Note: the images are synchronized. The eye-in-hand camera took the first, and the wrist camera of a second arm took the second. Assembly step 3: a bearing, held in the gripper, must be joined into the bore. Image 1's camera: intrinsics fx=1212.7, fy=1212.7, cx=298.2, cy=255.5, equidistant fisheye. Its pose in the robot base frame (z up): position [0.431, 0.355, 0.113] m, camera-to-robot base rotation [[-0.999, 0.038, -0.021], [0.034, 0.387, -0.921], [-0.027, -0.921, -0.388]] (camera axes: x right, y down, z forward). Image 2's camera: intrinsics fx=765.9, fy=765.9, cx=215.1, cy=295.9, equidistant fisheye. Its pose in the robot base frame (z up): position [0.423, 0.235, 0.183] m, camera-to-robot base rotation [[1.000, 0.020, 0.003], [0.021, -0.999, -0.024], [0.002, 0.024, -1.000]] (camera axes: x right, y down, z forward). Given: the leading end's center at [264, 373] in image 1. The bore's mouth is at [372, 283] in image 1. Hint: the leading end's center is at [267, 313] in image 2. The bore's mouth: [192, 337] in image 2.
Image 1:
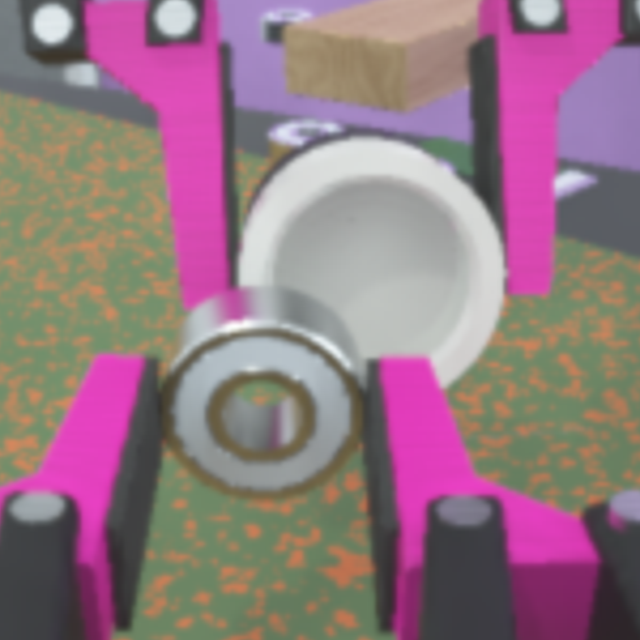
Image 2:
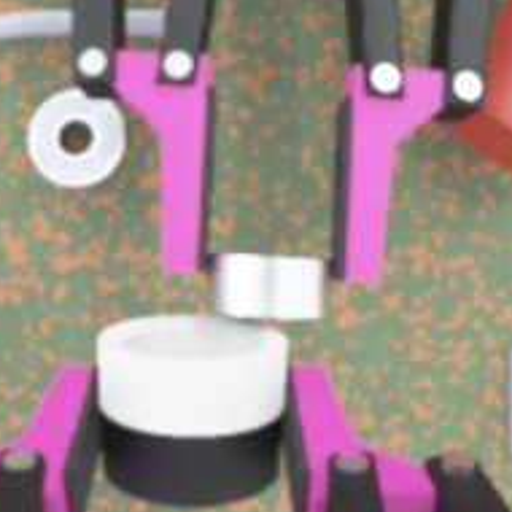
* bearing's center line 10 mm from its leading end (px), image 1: [261, 415]
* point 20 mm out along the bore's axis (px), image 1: [390, 328]
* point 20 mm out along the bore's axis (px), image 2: [194, 219]
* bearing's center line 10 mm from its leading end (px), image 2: [270, 257]
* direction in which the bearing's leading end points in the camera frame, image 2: [-0.06, 1.00, 0.04]
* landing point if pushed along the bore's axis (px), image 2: [267, 324]
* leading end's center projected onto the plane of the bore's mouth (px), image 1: [264, 368]
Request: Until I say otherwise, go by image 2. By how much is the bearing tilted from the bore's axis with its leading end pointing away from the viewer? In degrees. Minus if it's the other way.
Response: -10
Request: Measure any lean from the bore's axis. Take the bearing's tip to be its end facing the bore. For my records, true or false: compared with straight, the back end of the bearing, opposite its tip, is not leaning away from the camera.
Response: False
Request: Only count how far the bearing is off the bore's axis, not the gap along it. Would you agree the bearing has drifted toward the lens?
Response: No
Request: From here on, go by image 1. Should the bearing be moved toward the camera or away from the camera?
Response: toward the camera
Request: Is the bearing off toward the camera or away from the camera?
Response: away from the camera
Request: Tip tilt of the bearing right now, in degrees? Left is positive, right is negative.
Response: -3°
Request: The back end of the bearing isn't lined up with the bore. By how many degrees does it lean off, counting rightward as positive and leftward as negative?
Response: -3°
